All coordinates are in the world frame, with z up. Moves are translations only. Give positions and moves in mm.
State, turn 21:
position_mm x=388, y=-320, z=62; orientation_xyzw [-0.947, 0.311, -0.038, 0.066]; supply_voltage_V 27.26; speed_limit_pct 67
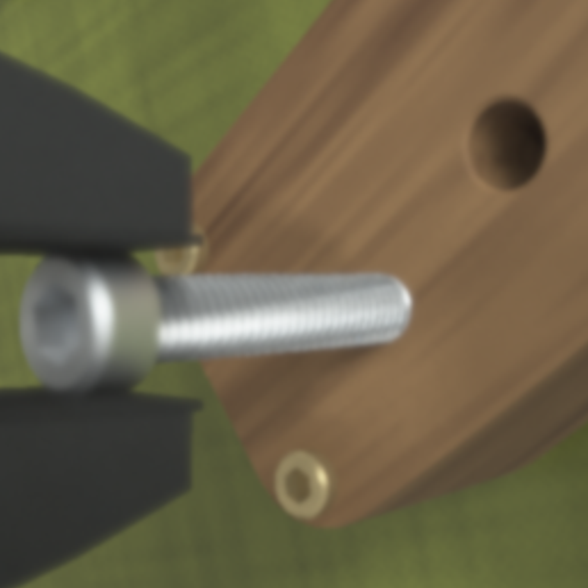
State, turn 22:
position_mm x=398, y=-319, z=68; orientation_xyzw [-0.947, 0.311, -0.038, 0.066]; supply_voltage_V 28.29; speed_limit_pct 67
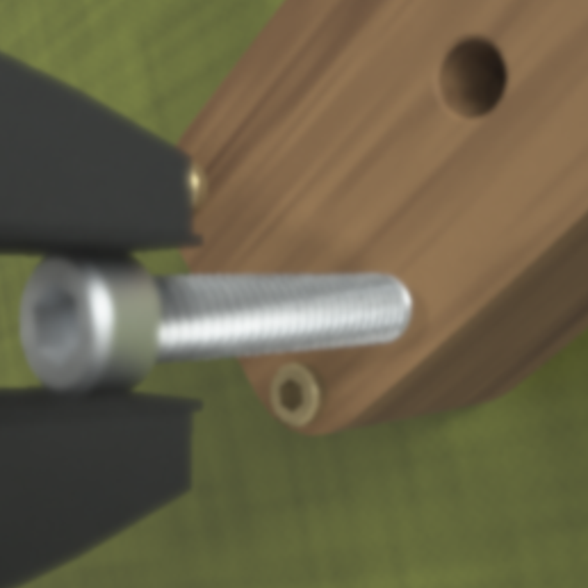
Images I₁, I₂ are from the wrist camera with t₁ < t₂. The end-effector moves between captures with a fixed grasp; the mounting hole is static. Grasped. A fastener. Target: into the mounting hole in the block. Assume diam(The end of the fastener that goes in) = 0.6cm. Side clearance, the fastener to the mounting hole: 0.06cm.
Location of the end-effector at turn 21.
x=388, y=-320, z=62
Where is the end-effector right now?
x=398, y=-319, z=68
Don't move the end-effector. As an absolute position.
x=398, y=-319, z=68
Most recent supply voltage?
28.29 V
